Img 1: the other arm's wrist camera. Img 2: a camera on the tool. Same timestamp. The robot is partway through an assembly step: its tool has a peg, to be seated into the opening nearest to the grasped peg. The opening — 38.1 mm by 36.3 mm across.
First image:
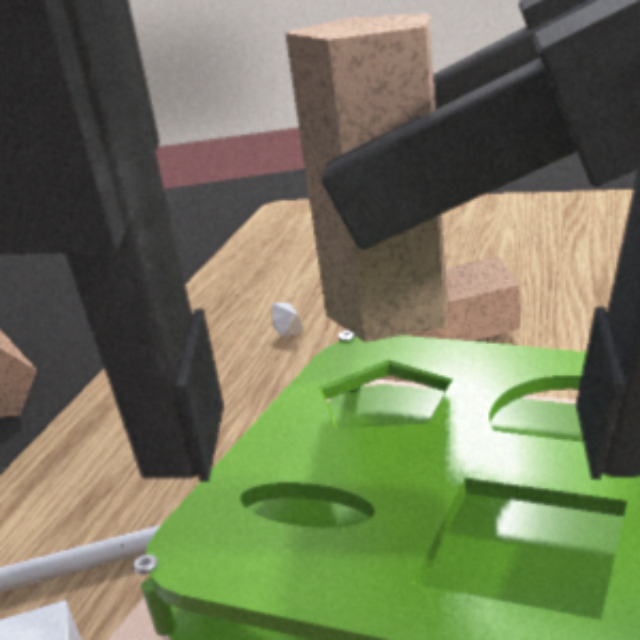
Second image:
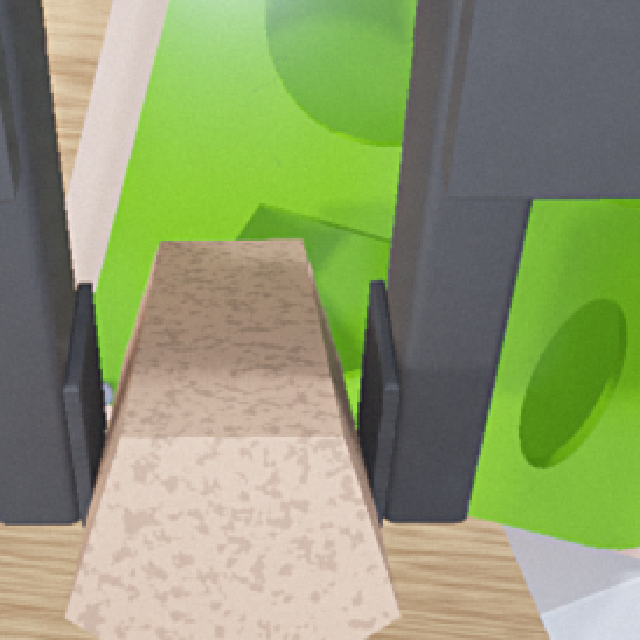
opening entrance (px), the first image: (384, 394)
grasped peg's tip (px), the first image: (391, 312)
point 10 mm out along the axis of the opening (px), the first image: (381, 363)
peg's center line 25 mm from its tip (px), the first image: (383, 229)
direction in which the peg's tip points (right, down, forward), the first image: [0.09, 0.85, 0.51]
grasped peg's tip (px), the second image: (231, 332)
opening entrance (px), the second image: (299, 311)
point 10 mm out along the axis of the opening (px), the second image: (303, 329)
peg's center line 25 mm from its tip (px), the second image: (231, 389)
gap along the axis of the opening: 20 mm
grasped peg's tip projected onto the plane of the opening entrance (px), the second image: (231, 296)
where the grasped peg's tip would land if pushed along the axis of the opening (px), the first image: (397, 372)
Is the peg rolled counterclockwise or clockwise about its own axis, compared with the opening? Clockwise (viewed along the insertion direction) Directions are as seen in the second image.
counterclockwise
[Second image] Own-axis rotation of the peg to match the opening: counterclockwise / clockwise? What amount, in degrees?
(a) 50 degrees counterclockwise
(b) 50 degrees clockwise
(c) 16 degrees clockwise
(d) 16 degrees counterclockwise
c
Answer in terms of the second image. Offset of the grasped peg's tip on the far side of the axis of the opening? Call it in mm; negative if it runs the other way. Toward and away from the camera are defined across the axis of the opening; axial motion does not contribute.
-4
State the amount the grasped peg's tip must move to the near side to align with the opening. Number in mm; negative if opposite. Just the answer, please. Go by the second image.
-4
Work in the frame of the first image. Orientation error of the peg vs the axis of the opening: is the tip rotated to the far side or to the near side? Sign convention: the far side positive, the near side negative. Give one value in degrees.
0
